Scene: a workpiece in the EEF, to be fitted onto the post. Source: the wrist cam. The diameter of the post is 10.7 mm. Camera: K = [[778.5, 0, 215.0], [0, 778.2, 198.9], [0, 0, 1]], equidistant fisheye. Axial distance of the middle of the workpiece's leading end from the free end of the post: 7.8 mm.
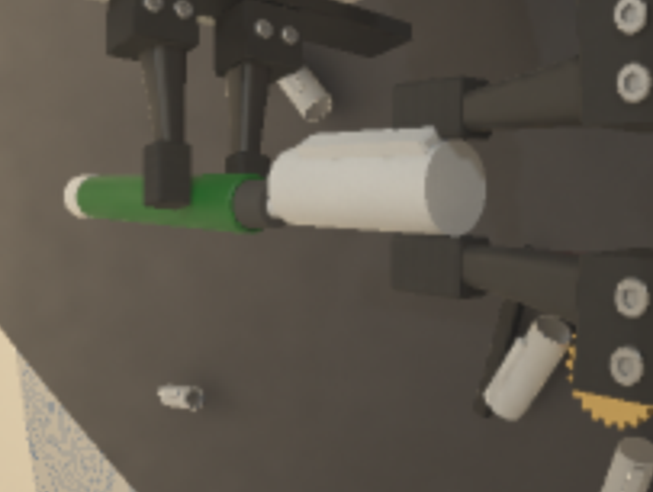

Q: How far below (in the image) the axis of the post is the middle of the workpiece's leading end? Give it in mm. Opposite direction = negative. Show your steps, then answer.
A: Leading end at [298, 186], post at [294, 205]
Gap along the axis ≈ 7.8 mm
Pushed straight on, it lands at [274, 185]
Its miss has a component of 19.5 px toward the top of the picture
Scale that way ≈ 5.02 px/mm
Offset = 19.5 / 5.02 = 3.9 mm
So: -3.9

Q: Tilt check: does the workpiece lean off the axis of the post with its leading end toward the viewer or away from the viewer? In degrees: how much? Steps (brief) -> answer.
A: If it were straight, the workpiece would be seen about 38° from end-on
It's seen about 38° from end-on
Its rear end leans 38 - 38 = 0°
So: 0 degrees

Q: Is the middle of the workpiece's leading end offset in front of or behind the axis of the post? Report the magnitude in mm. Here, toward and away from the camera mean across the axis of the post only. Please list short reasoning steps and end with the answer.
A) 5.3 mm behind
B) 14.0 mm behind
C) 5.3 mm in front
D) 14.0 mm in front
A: Leading end at [298, 186], post at [294, 205]
Gap along the axis ≈ 7.8 mm
Pushed straight on, it lands at [274, 185]
Its miss has a component of 21.1 px toward the viewer
Scale that way ≈ 4.0 px/mm
Offset = 21.1 / 4.0 = 5.3 mm
So: C
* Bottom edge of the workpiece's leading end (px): [297, 224]
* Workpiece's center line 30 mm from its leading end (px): [413, 187]
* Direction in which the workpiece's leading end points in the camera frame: [-0.53, -0.02, 0.85]
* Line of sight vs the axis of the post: 38 degrees
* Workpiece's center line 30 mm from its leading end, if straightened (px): [413, 187]
